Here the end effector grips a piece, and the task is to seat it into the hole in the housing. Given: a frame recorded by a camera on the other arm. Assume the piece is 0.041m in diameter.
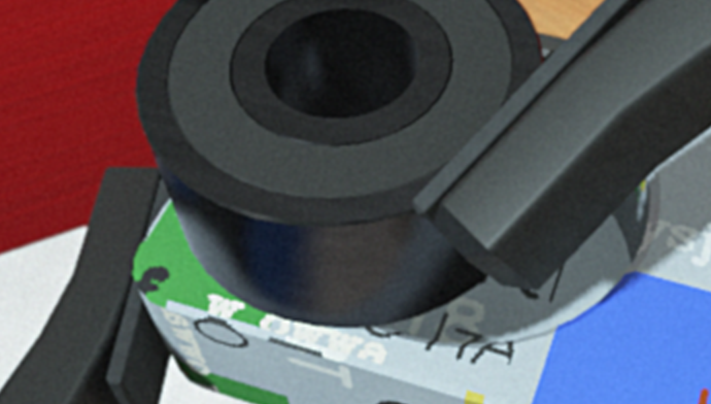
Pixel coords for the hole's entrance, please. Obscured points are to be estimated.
[470, 181]
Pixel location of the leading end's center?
[358, 174]
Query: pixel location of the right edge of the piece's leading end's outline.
[534, 161]
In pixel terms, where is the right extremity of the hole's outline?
[647, 167]
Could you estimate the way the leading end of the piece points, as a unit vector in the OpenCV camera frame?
[-0.01, 0.58, 0.81]
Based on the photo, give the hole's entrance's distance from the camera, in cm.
12.0 cm
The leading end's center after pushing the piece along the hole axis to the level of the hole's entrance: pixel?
[358, 179]
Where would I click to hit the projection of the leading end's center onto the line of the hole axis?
[470, 176]
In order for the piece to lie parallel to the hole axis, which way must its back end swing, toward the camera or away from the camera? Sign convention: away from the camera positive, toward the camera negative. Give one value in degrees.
-0.2
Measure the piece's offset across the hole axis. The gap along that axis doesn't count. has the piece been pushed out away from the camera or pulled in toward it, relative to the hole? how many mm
pushed out away from the camera, 1.5 mm
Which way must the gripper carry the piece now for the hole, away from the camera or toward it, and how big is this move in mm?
Toward the camera, 1.5 mm.
